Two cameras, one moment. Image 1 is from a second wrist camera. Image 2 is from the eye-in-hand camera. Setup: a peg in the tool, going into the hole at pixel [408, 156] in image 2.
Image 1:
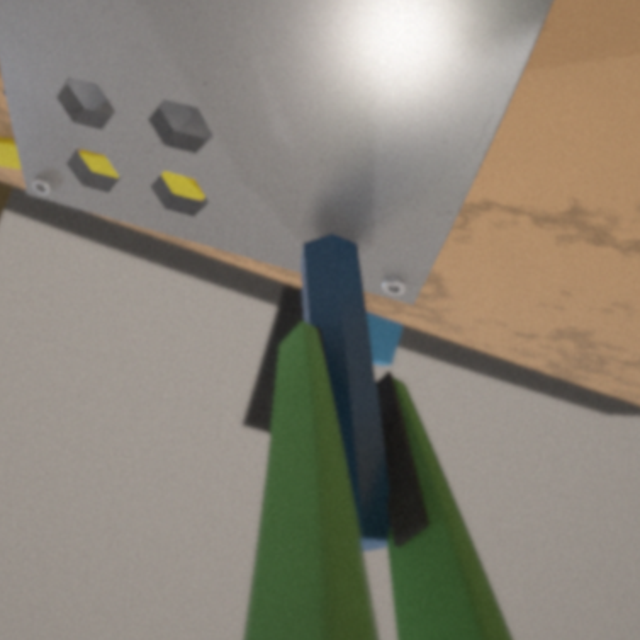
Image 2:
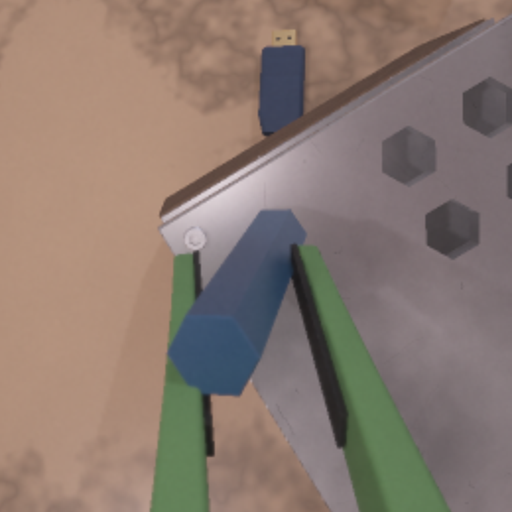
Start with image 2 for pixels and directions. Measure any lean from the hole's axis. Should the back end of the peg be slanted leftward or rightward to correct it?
It should be slanted rightward.

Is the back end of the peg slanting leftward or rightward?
It slants leftward.

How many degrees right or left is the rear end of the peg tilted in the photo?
16° left.

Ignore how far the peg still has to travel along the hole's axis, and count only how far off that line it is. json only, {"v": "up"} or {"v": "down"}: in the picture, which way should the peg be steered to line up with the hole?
{"v": "up"}

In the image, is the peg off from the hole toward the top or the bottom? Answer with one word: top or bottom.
bottom

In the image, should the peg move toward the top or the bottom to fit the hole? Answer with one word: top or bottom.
top

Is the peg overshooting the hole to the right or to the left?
left

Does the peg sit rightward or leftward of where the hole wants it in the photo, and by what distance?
Leftward, 26 mm

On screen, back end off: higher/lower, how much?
Lower, 8°

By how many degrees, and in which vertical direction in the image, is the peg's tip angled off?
8° up
